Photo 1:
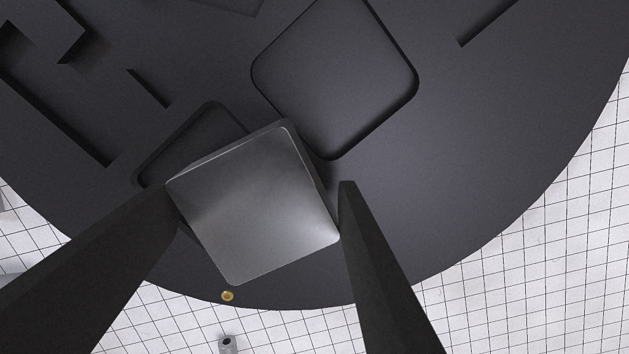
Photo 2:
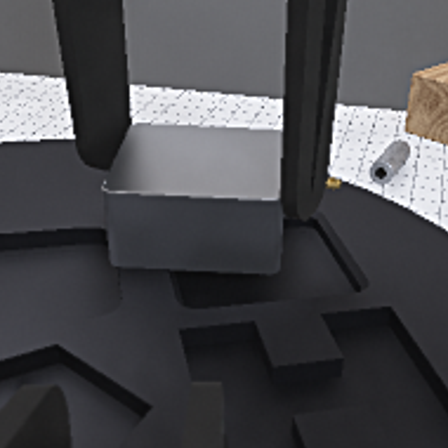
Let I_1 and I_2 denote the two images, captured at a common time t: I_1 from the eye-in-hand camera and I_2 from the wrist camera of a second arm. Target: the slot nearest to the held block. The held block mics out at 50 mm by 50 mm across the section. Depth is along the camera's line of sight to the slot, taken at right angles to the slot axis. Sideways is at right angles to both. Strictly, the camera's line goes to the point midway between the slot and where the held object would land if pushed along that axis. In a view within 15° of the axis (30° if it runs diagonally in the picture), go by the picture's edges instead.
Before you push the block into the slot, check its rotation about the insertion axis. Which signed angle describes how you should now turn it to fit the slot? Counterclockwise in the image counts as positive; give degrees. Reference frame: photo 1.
+15°

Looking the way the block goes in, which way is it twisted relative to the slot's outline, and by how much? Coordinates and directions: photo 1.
Clockwise, 15°

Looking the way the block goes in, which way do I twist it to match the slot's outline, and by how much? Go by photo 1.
Counterclockwise, 15°

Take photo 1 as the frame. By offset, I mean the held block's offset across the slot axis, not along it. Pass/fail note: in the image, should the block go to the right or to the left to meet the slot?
To the left

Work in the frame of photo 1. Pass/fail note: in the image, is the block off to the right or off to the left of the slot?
Off to the right

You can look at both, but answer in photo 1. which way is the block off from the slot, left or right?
right

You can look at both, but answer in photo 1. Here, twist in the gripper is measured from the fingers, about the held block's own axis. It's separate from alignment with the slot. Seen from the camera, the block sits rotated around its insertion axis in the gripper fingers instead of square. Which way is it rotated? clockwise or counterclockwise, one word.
counterclockwise

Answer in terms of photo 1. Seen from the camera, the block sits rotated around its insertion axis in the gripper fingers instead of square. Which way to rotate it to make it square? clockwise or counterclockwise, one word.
clockwise

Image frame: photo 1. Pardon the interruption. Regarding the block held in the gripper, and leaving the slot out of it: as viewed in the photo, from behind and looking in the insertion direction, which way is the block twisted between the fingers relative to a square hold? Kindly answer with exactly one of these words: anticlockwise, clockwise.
anticlockwise

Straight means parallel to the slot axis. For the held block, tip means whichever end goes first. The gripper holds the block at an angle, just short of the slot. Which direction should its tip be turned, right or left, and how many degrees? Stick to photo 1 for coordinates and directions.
Left, 2 degrees

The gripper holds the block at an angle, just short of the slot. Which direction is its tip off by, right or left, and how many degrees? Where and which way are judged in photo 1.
Right, 2 degrees

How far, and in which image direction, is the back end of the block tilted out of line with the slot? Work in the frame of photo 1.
2° to the left
